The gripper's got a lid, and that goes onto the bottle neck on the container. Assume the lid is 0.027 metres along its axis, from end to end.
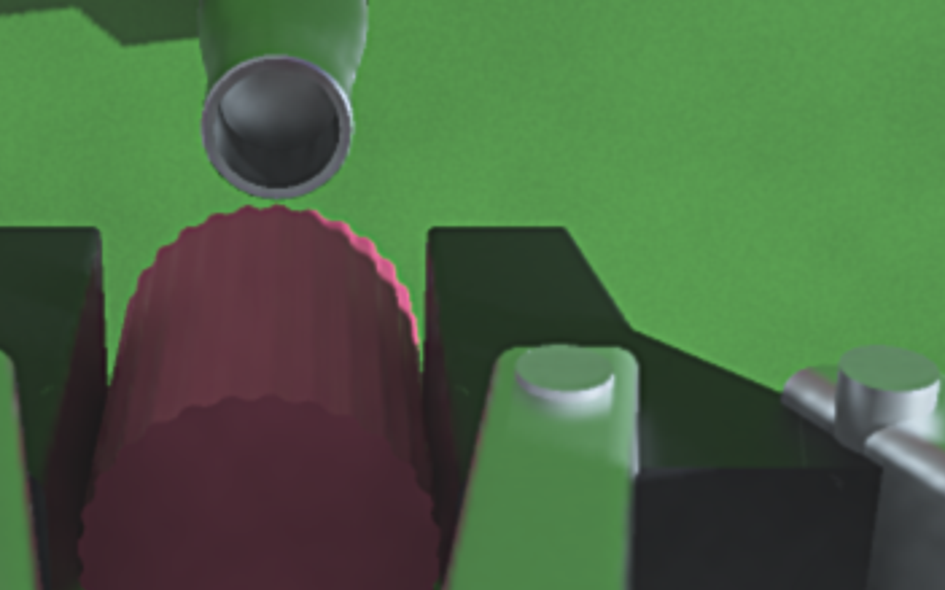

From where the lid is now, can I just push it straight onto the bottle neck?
Yes. It's lined up and straight, so push it straight on.
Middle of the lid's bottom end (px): [270, 341]
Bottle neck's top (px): [277, 129]
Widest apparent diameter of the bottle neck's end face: 153 px
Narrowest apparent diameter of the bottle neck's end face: 145 px
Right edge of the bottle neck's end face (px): [353, 133]
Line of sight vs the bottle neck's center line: 18.8°
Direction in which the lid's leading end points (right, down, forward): [0.00, -0.37, 0.93]
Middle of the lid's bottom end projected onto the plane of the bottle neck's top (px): [279, 127]
